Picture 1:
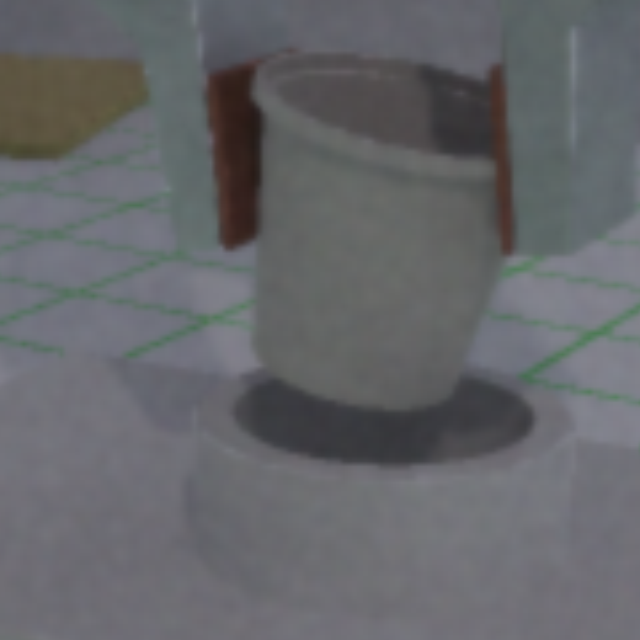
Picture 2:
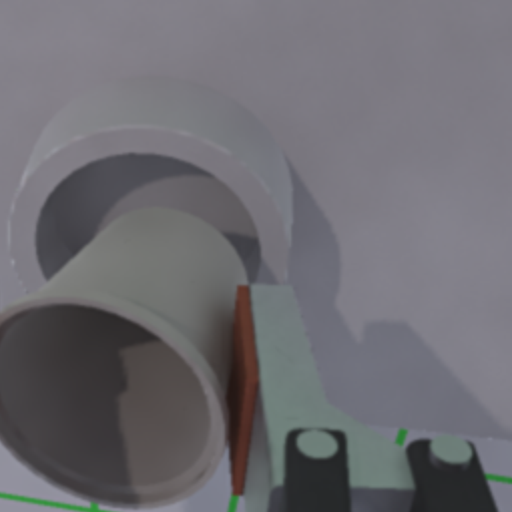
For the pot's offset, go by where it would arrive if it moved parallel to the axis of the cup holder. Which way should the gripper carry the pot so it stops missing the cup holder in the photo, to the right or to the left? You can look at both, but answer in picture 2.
It should carry it to the left.
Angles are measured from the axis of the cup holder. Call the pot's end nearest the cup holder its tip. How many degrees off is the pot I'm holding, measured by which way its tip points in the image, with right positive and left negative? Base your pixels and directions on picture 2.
12°
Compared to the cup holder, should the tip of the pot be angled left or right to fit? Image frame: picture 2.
Left.
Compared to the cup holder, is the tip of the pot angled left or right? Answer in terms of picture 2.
Right.
